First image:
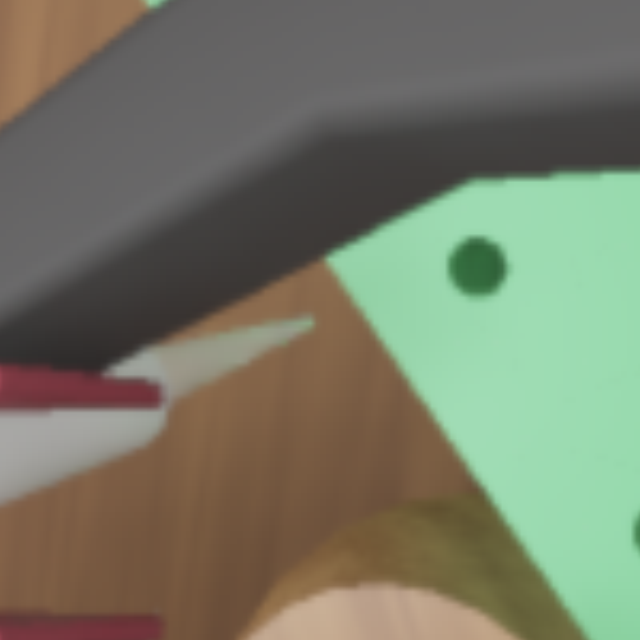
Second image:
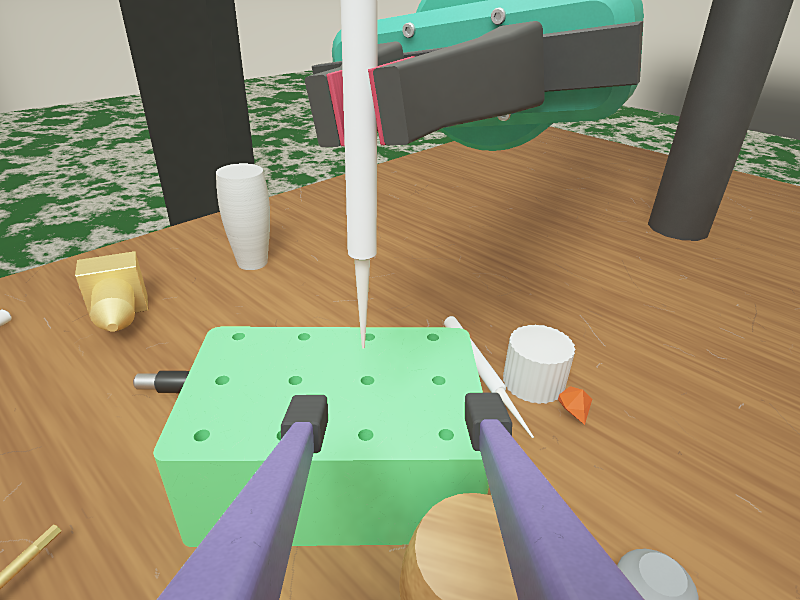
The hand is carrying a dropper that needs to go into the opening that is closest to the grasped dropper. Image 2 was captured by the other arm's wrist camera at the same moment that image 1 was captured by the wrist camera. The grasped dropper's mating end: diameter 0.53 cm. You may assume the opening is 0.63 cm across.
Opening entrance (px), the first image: x=477, y=267
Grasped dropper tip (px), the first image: x=309, y=322
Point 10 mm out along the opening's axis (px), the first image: x=445, y=279
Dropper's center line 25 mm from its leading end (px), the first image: x=188, y=365
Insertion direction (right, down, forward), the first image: [0.52, -0.20, 0.83]
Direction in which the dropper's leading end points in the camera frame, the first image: [0.52, -0.20, 0.83]
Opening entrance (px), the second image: x=365, y=434
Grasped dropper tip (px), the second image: x=363, y=347
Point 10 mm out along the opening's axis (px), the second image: x=365, y=417
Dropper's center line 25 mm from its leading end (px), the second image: x=362, y=288
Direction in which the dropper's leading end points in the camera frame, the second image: [-0.03, 0.84, 0.55]
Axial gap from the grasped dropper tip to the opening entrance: 45 mm
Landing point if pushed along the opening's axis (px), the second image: x=364, y=434
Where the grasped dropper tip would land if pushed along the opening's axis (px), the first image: x=474, y=262
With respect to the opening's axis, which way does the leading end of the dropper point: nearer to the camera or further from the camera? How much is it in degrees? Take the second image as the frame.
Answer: 0.0°
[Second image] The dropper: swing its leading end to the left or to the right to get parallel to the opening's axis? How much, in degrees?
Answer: 0.0°
